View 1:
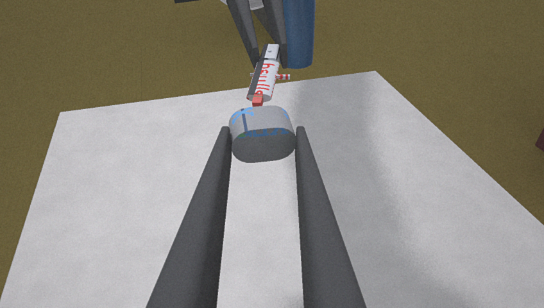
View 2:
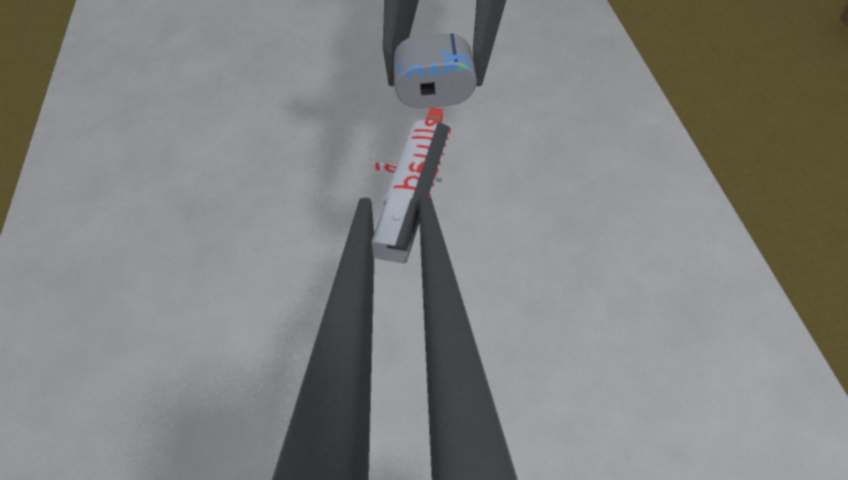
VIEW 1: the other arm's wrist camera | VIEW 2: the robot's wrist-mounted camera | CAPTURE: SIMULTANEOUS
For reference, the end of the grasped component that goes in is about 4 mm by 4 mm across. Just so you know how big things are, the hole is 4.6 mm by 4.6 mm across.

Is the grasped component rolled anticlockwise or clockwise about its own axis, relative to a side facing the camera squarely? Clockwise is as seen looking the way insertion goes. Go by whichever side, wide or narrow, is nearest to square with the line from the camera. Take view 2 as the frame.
Anticlockwise

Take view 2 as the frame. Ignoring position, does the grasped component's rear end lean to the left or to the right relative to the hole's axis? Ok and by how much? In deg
Left, 16.3°

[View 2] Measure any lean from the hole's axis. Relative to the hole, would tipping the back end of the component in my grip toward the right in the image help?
Yes

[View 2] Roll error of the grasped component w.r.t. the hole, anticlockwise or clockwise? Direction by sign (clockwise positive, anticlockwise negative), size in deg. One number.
3.0

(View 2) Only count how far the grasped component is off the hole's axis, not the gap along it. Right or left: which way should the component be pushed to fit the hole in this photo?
It should be pushed to the left.

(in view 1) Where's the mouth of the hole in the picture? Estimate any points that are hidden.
[264, 122]

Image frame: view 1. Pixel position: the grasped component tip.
[256, 106]

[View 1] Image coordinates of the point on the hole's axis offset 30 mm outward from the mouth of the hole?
[256, 86]

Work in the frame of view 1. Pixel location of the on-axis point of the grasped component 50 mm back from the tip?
[270, 53]

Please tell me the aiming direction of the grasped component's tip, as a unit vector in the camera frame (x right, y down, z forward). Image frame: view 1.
[-0.13, 0.66, -0.74]

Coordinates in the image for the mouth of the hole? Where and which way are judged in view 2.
[427, 88]

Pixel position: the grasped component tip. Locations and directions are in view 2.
[436, 112]

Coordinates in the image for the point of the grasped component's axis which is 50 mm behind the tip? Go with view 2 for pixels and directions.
[393, 238]

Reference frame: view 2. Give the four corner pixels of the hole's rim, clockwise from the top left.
[419, 83], [434, 82], [435, 94], [421, 95]

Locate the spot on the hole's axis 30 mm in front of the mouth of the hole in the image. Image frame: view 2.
[433, 154]

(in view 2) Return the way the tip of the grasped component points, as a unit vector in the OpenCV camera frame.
[0.23, -0.76, 0.60]

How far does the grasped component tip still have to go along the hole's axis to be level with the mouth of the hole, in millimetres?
12.3 mm

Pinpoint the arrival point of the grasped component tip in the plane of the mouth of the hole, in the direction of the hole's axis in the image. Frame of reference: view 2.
[433, 87]

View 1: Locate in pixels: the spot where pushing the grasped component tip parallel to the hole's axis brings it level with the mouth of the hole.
[260, 122]
